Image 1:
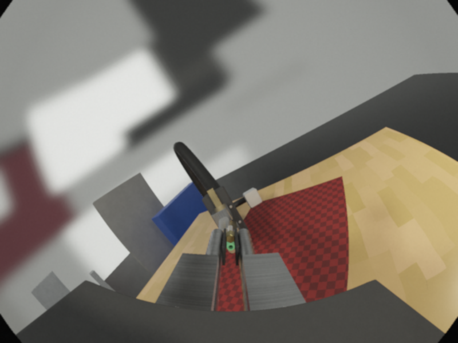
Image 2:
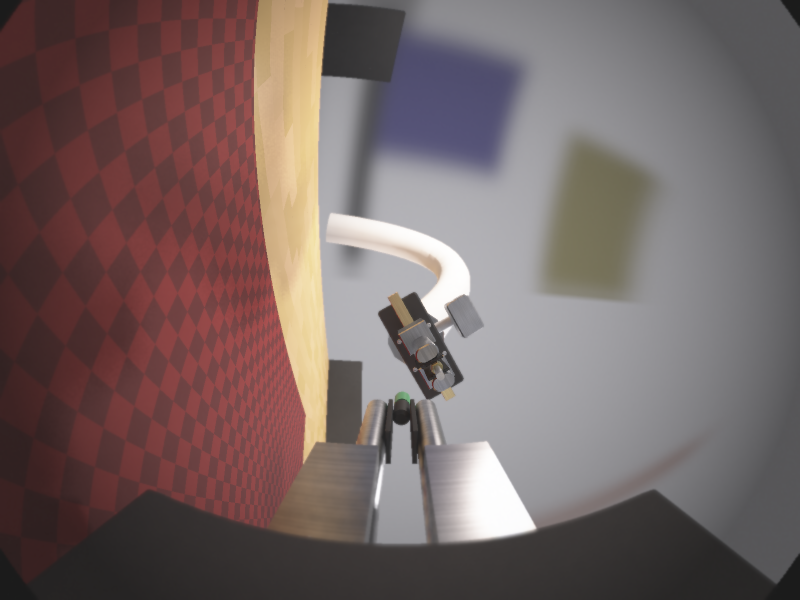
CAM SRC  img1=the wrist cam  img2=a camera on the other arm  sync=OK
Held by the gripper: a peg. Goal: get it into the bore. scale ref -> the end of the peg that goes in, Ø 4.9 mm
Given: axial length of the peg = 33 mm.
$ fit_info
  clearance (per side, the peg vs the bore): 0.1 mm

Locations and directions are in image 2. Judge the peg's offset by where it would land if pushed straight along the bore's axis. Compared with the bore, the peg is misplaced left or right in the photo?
Right

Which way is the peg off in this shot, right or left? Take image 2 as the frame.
It's off to the right.

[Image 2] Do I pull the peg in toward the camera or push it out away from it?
Push it out away from the camera, 8.9 mm.

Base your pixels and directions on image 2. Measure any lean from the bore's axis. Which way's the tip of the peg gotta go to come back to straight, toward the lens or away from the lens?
Away

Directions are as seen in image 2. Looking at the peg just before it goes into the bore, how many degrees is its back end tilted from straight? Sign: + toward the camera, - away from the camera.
-2°
